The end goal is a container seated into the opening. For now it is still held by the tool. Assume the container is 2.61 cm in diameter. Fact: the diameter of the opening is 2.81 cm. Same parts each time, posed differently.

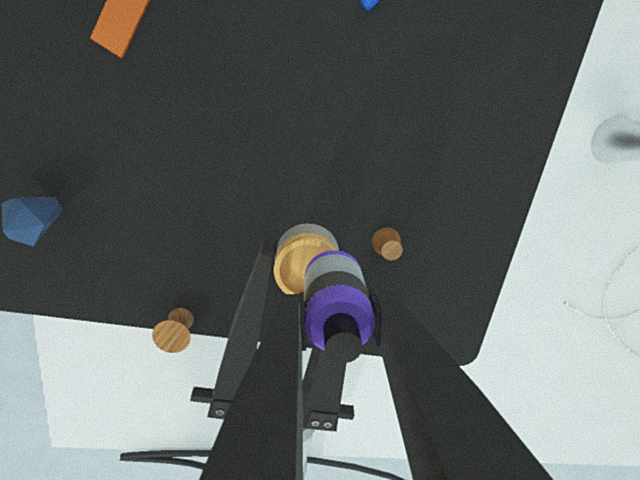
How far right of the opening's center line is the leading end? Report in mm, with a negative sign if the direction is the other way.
11.4

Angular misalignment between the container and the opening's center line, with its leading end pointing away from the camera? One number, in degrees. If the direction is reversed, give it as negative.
-0.8

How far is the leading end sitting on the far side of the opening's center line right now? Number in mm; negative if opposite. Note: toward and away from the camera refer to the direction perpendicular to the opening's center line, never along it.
-2.3

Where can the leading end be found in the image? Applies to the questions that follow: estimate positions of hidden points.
(332,274)

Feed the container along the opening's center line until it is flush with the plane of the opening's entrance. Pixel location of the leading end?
(331,264)

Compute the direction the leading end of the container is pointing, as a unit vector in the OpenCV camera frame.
[-0.04, -0.39, 0.92]

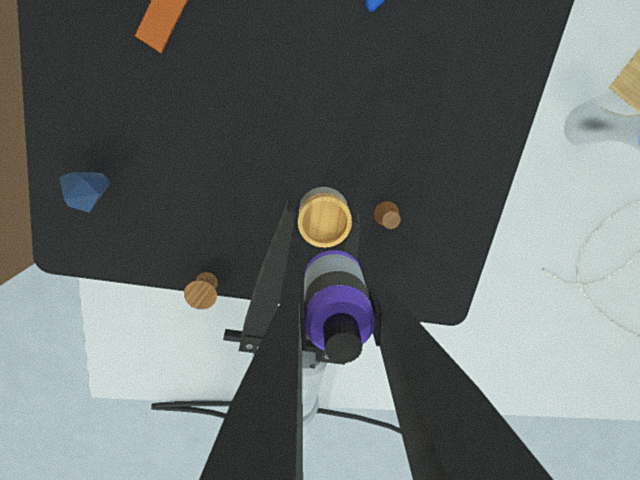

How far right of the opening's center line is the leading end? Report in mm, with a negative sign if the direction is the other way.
0.0

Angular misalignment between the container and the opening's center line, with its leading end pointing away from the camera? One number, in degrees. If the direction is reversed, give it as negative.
0.0

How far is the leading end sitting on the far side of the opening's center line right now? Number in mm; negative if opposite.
0.0

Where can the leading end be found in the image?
(332,274)

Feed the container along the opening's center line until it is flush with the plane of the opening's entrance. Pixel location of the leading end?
(325,222)

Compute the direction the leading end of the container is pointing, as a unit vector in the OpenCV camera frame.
[-0.04, -0.39, 0.92]
